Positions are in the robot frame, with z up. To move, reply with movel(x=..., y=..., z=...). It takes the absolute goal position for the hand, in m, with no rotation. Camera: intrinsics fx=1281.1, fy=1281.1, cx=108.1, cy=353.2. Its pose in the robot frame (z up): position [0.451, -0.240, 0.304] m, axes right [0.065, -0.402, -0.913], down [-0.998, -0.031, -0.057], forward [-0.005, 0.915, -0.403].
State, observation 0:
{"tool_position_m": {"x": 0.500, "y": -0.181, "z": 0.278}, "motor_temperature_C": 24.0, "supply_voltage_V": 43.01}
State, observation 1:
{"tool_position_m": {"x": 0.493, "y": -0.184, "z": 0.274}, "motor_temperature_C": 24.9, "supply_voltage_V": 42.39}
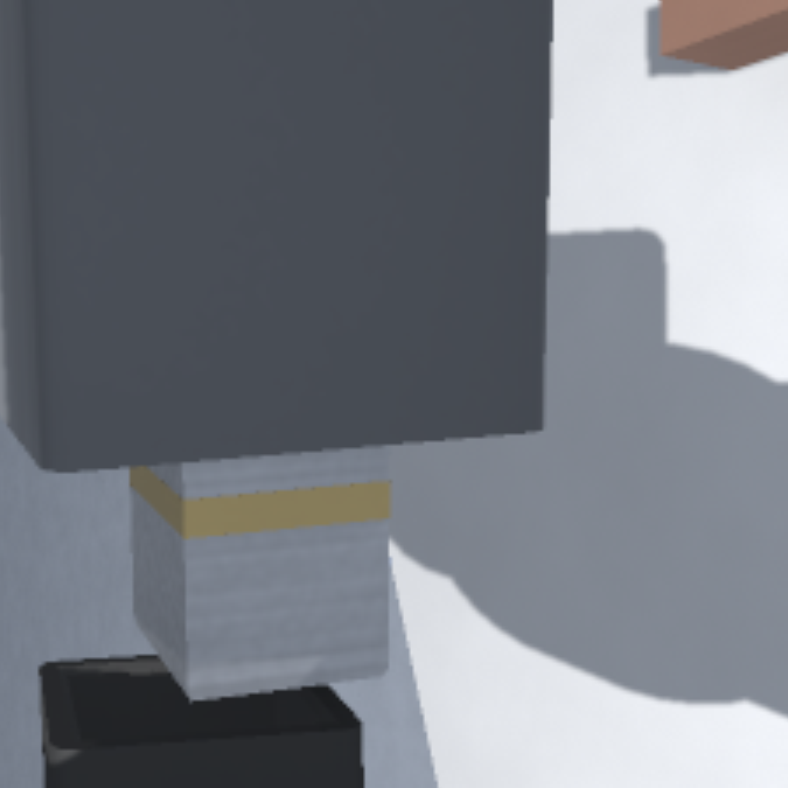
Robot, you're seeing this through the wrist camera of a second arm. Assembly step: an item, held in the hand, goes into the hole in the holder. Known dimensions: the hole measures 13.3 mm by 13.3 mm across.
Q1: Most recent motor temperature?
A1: 24.9 C

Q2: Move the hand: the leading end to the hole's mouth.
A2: movel(x=0.491, y=-0.183, z=0.278)
